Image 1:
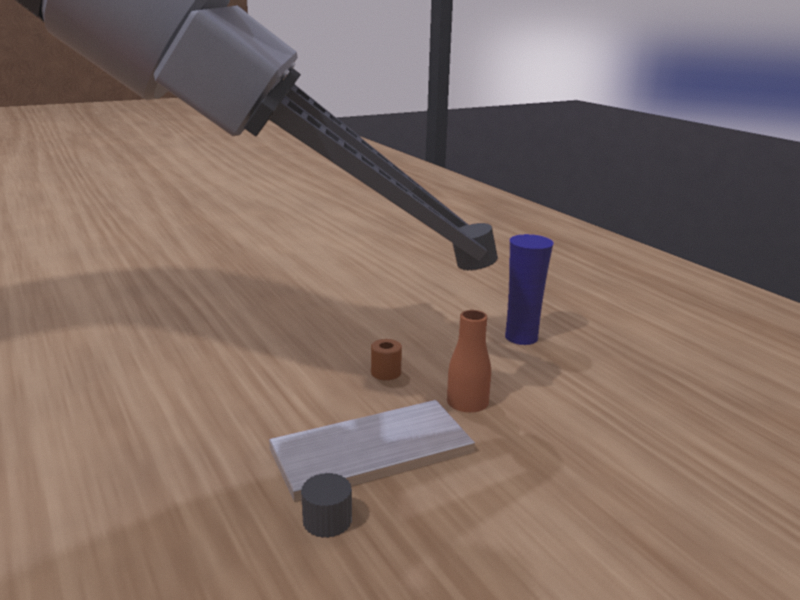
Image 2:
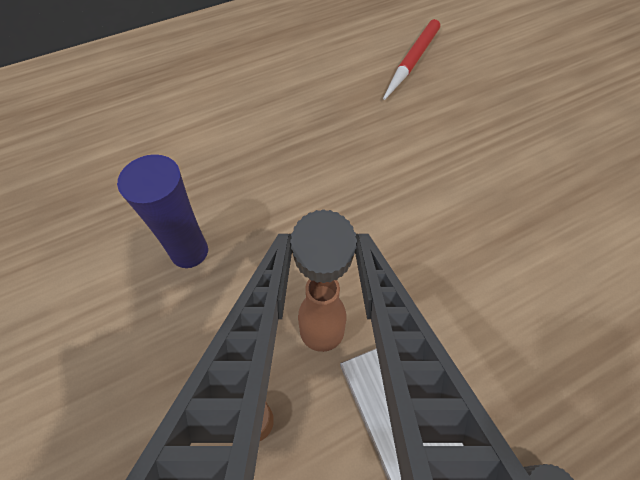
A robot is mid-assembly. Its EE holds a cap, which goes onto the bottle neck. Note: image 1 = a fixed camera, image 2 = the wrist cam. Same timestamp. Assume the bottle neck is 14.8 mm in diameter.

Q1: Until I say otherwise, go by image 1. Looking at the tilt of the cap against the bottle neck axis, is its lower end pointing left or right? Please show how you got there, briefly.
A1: Lower end at (477, 261)
10 mm back along its center line: (474, 244)
If it were straight, that would be at (478, 243)
The difference has a component of 4.9 px left
At about 1.94 px/mm, that's 4.9 / 1.94 = 2.5 mm
Its upper end leans asin(2.5 / 10) = 14° that way, so its lower end points right
So: right
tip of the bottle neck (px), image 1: (473, 315)
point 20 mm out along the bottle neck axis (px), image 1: (476, 281)
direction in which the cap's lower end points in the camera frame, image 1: [0.23, 0.88, 0.41]
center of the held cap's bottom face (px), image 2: (323, 253)
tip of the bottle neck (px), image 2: (322, 288)
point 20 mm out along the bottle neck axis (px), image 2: (322, 267)
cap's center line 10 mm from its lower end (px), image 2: (323, 246)
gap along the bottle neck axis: 31.1 mm
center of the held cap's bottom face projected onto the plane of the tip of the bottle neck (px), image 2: (322, 288)
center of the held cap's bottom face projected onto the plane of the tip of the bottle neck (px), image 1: (473, 315)
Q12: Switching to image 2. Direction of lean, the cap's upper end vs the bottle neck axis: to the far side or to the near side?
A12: near side
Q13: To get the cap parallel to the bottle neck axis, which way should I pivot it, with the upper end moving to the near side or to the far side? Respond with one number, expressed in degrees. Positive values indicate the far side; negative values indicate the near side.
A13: 15
